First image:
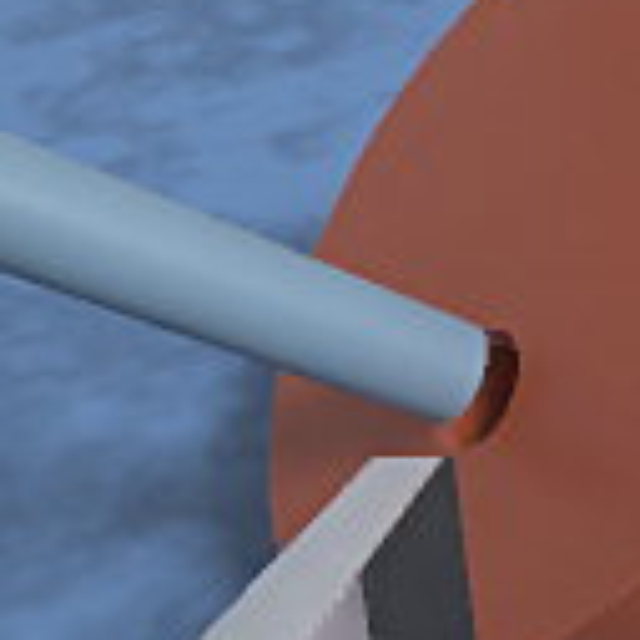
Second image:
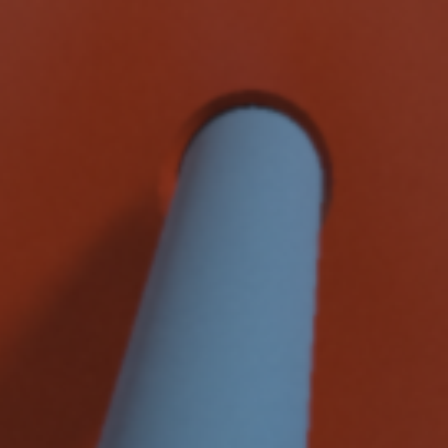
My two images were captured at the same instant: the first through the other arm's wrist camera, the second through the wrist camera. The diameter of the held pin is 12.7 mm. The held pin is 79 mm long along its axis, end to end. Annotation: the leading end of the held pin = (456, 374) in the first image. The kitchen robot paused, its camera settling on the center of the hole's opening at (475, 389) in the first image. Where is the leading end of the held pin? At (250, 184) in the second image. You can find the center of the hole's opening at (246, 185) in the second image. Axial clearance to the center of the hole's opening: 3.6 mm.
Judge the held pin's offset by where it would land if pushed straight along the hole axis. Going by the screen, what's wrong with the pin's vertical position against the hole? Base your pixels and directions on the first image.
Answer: It's high
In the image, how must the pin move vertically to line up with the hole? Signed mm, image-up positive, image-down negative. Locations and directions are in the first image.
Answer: -0.8 mm
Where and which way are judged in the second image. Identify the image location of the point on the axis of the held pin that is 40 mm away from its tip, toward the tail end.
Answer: (209, 414)
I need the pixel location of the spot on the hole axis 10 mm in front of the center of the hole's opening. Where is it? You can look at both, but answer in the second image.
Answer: (247, 218)
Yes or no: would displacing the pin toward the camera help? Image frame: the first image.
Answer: No
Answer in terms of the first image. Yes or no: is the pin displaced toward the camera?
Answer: Yes
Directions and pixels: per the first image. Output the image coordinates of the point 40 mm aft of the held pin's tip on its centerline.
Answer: (112, 244)
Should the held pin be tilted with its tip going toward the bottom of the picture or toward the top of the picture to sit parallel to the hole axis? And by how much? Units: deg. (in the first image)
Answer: down, 2 degrees
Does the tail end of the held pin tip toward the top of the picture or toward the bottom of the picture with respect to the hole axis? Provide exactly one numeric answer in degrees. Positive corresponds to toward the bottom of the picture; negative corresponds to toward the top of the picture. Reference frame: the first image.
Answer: 2
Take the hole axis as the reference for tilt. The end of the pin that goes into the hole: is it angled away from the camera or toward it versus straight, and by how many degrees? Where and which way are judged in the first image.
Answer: Toward the camera, 5°
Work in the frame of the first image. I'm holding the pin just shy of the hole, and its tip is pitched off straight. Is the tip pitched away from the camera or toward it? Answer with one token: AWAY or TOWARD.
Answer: TOWARD
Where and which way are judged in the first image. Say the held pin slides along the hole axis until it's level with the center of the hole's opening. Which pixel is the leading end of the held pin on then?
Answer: (480, 385)
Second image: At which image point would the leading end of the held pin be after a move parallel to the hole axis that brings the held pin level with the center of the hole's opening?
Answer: (250, 173)
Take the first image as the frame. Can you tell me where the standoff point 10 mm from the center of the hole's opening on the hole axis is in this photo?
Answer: (406, 360)
